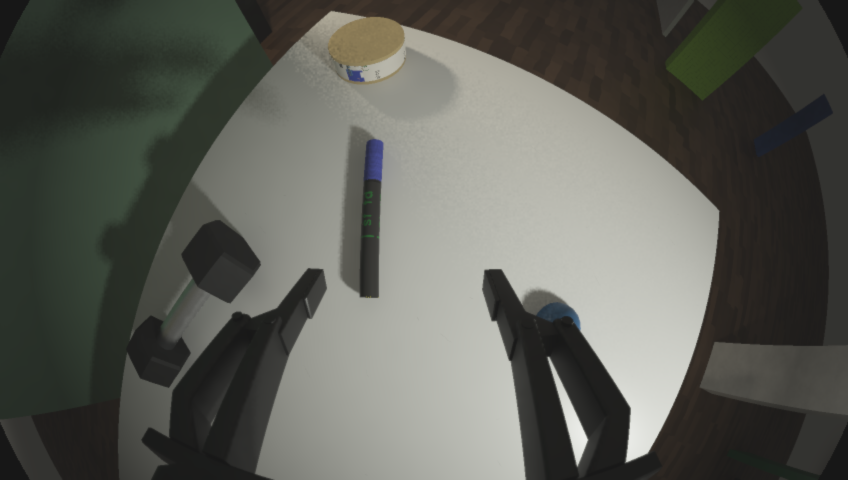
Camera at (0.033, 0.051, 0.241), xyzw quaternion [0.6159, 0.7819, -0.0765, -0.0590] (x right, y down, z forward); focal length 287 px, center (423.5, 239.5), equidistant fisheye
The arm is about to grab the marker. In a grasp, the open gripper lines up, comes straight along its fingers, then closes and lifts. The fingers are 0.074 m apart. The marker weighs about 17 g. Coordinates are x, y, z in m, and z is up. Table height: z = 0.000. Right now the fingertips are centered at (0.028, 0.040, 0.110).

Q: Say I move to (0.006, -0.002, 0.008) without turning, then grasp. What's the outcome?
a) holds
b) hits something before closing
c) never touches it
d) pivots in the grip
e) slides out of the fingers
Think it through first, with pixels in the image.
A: Open fingertips: (328, 248) and (414, 248)
Their height above the table: 0.008 m
Way in: clear.
The fingers overlap it by 0.013 m from their tips.
Width at the pads: 0.015 m
Once gripped, the pads press on it head-on.
Weight: about 17 g
Center of mass: (370, 214)
The pads can hold that.
Answer: a
